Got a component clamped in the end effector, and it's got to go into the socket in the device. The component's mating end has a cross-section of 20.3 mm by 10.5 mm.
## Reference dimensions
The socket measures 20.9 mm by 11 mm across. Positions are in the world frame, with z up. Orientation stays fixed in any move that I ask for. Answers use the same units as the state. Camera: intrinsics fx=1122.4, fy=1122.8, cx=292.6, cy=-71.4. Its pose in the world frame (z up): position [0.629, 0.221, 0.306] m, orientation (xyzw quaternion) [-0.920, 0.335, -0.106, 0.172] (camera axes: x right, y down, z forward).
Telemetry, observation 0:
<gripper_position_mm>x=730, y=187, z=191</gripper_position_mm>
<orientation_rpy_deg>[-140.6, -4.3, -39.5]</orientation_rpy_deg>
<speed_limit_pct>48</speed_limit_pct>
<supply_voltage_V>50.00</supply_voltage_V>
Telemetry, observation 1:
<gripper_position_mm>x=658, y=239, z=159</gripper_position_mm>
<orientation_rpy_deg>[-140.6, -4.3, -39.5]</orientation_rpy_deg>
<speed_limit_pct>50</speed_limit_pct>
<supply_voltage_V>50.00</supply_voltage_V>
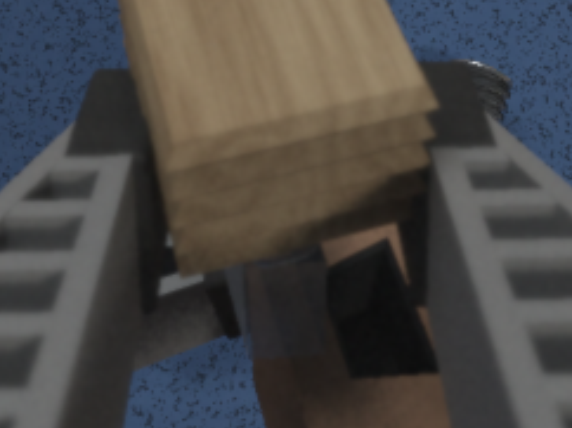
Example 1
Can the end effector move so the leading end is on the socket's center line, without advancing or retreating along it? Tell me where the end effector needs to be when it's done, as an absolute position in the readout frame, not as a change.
x=669, y=229, z=160
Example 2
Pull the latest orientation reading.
[-140.6, -4.3, -39.5]
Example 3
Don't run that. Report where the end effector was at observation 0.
x=730, y=187, z=191
